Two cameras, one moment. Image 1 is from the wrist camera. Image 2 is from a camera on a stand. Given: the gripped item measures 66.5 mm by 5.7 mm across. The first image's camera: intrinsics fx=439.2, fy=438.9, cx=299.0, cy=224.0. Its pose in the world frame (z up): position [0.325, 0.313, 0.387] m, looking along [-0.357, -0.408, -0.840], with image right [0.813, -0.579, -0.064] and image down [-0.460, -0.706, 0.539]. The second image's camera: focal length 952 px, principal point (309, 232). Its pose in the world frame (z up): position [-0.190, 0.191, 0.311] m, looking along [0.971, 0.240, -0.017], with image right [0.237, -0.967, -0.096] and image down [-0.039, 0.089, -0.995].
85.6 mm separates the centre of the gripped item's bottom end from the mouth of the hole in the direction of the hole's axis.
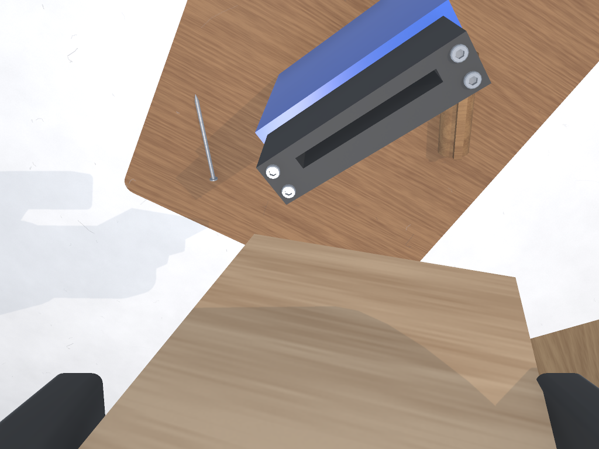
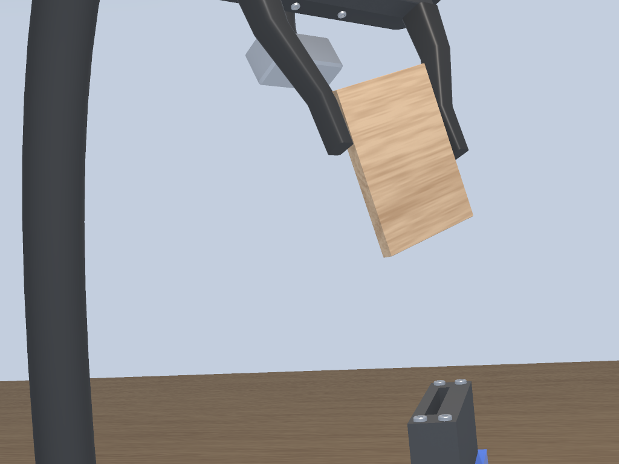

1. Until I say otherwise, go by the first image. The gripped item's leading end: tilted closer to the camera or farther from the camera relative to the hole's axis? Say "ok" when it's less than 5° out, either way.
farther

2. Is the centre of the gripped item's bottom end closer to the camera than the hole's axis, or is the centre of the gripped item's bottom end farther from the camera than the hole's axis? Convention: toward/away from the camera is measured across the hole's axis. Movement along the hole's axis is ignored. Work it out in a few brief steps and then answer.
The first image: leading end at (374, 263), hole at (364, 122)
The second image: leading end at (430, 236), hole at (437, 400)
Let g be the gap along the axis, d the offset away from the first image's camera, and s the offset to the right in the first image
s ≈ -3.7 mm
In the first image it looks 35.6 mm out along the axis: 0.34 g + 0.94 d + 0.03 s = 35.6
In the second image it looks 82.5 mm out along the axis: 0.98 g - 0.1 d + 0.17 s = 82.5
Solving: g = 85.5 mm, d = 7.0 mm
Final answer: farther

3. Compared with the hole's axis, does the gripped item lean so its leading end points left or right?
right

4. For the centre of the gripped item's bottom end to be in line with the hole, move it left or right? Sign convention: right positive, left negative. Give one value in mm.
3.7

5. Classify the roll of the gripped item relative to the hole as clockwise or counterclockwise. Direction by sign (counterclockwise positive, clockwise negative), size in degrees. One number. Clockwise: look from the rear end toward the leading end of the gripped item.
-36

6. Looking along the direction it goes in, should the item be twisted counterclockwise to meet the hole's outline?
Yes.
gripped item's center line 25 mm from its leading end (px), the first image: (357, 324)
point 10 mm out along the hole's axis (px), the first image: (366, 130)
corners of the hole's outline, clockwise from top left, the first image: (295, 158), (436, 68), (443, 81), (303, 168)
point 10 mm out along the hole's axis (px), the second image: (436, 381)
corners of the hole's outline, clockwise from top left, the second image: (438, 387), (449, 387), (436, 414), (424, 415)
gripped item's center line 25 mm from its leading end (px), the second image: (415, 189)
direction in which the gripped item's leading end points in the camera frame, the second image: [0.32, 0.94, 0.10]
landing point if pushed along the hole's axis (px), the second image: (445, 402)
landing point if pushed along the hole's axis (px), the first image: (358, 139)
